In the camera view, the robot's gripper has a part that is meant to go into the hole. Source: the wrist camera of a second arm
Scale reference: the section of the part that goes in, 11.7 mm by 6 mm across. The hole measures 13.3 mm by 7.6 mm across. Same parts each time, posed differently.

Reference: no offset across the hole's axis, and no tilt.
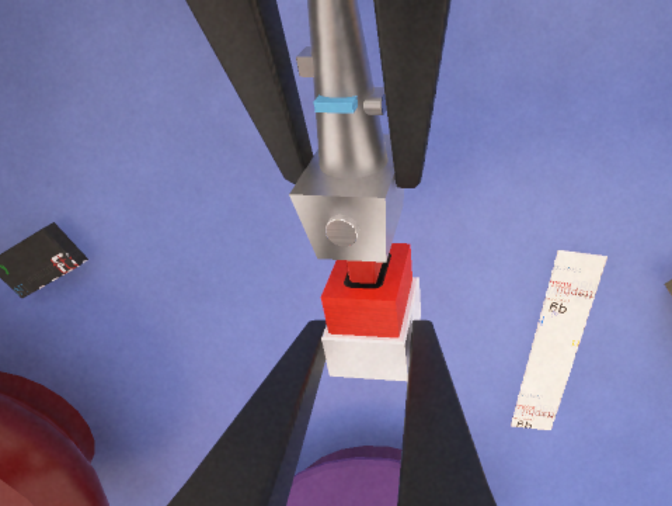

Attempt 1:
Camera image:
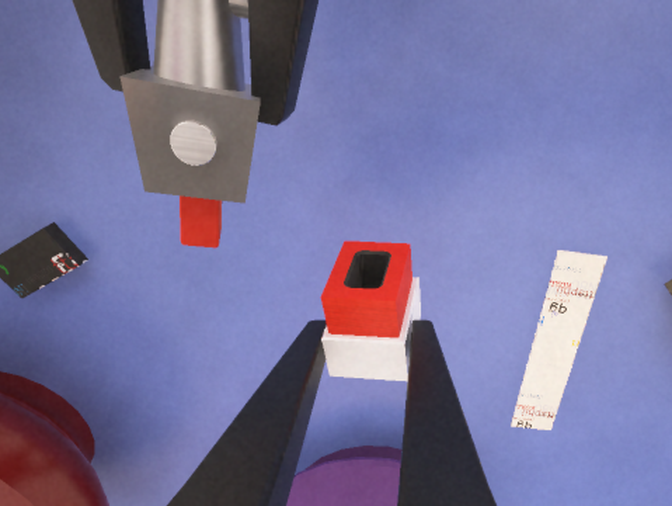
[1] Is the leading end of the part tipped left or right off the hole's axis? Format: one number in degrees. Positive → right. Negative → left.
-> -16.8
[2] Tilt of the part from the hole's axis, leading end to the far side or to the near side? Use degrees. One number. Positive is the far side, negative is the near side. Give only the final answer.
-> -12.0
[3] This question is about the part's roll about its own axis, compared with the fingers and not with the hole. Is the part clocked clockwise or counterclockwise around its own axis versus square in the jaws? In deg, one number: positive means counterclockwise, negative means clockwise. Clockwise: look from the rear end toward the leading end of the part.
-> 22.0
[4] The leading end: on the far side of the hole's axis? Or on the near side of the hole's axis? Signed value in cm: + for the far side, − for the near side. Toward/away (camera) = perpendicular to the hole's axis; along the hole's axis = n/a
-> -0.8
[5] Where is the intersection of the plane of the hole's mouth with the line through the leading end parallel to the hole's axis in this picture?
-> (233, 318)
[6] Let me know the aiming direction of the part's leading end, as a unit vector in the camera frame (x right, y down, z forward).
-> [-0.20, 0.87, 0.45]

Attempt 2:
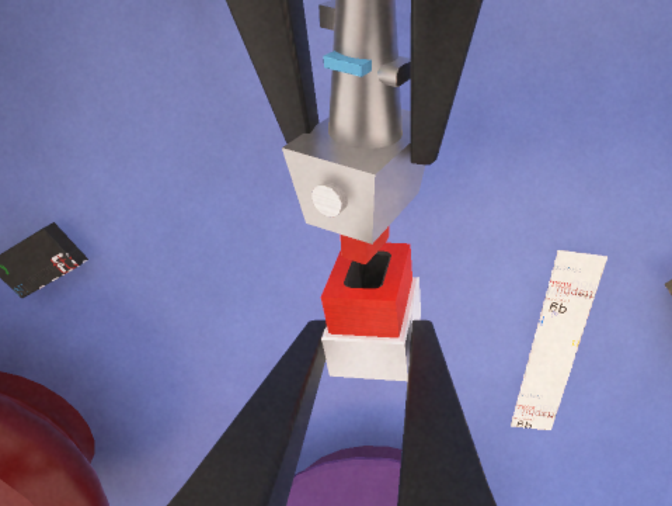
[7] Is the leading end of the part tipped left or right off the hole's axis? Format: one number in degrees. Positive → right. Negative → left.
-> -6.3
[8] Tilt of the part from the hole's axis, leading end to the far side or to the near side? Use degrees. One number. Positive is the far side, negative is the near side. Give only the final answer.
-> 2.0
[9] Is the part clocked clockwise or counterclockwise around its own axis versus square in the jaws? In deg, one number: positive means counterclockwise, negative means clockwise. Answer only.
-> -15.5
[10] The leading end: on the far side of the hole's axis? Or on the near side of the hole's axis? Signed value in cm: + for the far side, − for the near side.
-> -0.2
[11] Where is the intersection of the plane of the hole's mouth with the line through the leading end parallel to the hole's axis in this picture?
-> (369, 274)
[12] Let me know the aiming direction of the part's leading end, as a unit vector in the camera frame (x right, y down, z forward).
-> [-0.10, 0.71, 0.70]

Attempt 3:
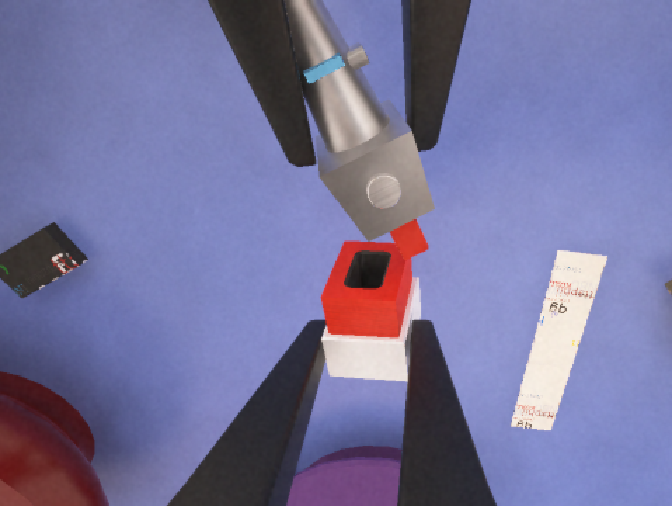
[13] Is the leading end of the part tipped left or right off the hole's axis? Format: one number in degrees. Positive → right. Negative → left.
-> 20.7
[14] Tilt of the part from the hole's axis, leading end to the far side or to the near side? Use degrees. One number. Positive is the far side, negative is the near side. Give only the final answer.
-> -6.1
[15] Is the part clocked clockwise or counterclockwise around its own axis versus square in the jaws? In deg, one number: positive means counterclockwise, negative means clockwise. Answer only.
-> -1.4
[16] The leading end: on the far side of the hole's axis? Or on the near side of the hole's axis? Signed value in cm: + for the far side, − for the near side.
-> -0.2
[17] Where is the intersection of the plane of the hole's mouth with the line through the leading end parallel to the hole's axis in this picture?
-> (414, 271)
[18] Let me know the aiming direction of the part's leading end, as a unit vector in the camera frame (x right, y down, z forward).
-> [0.38, 0.70, 0.60]

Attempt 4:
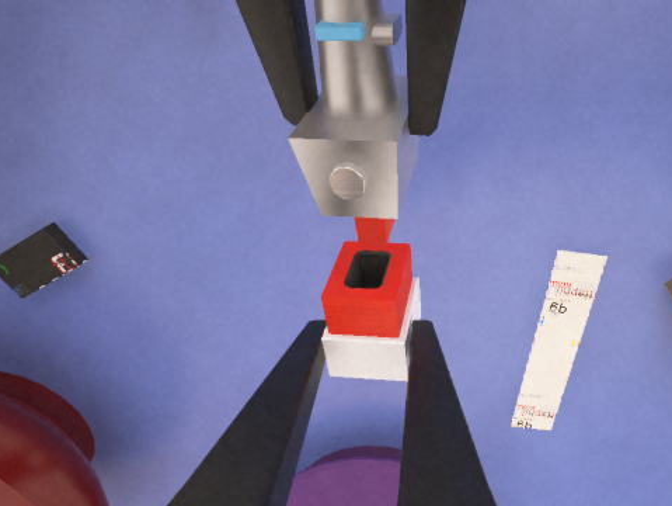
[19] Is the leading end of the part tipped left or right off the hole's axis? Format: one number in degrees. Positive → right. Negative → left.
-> 1.1
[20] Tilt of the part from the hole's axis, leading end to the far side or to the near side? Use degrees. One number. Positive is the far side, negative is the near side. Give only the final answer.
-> 2.1
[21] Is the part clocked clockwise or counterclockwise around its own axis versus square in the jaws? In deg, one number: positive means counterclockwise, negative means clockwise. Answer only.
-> -1.2
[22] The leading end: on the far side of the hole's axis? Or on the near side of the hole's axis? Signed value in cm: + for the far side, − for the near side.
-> -0.4
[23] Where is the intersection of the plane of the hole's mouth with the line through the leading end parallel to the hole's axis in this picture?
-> (383, 277)
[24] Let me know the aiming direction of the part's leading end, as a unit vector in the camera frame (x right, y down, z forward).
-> [0.03, 0.69, 0.72]

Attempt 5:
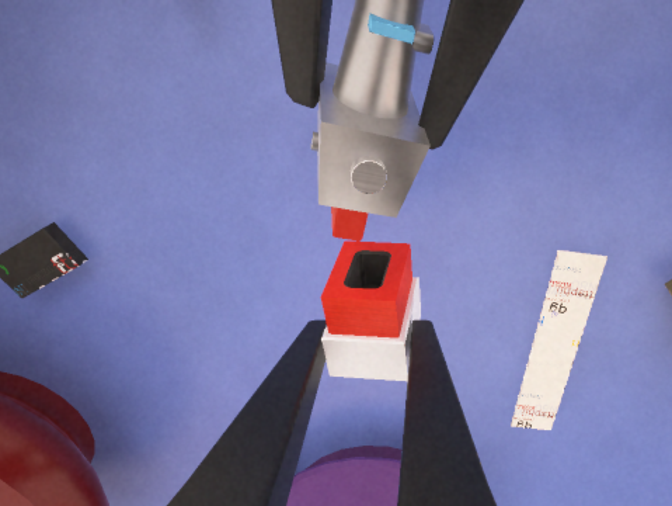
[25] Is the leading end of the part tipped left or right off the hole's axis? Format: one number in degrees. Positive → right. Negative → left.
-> -17.4
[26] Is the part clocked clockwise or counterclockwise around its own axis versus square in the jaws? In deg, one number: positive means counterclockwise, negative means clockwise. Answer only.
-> 16.4
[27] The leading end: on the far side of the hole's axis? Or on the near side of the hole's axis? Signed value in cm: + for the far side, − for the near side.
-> -0.3
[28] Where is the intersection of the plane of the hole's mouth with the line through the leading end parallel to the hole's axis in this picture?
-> (354, 278)
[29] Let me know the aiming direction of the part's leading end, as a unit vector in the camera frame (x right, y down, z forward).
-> [-0.29, 0.70, 0.65]

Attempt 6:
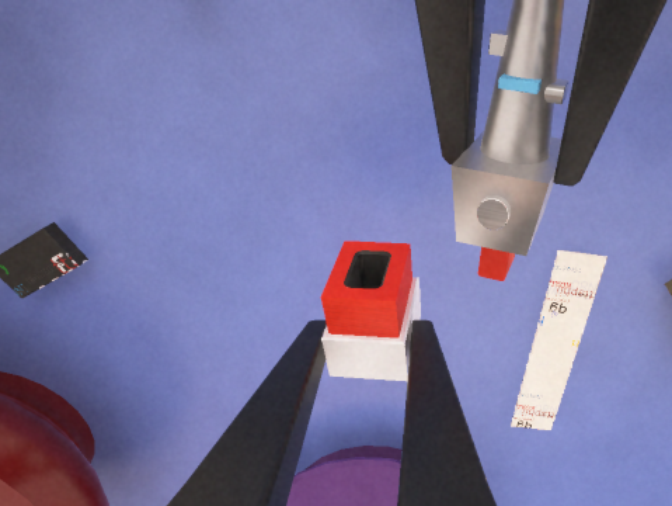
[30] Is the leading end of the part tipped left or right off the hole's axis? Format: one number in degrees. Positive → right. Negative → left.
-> -5.1
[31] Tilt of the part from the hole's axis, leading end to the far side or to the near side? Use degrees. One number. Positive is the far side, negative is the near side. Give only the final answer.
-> -5.8
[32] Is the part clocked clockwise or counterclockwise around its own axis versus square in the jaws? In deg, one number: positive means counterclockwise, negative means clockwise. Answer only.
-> 0.0
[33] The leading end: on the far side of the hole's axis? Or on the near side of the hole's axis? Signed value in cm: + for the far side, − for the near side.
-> -0.4
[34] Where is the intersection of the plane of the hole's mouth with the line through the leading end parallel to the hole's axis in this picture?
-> (495, 274)
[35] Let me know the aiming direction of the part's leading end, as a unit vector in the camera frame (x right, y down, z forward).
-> [-0.07, 0.79, 0.61]

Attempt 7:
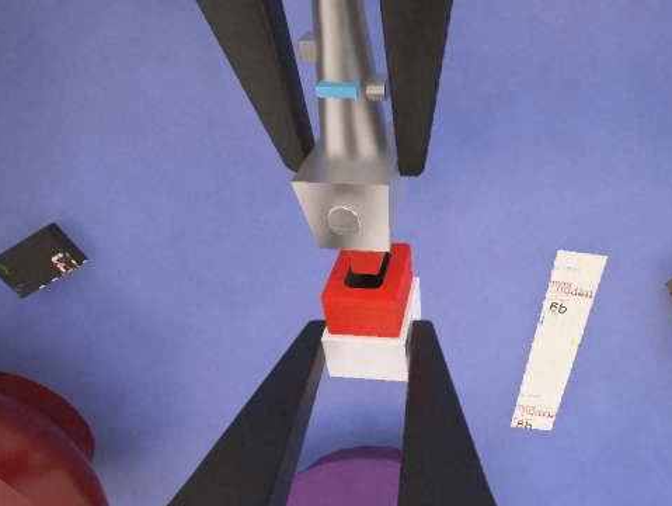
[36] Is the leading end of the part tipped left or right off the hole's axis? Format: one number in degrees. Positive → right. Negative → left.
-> 0.0
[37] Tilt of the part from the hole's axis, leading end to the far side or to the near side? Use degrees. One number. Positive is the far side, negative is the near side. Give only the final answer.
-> 0.0
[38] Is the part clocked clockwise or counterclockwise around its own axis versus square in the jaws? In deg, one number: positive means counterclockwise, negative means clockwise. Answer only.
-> 0.0
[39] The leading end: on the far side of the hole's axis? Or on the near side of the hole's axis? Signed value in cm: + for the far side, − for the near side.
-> 0.0
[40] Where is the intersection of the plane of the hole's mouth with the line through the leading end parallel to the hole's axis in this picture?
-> (371, 268)
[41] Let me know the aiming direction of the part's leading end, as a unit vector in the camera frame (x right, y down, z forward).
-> [0.01, 0.72, 0.69]
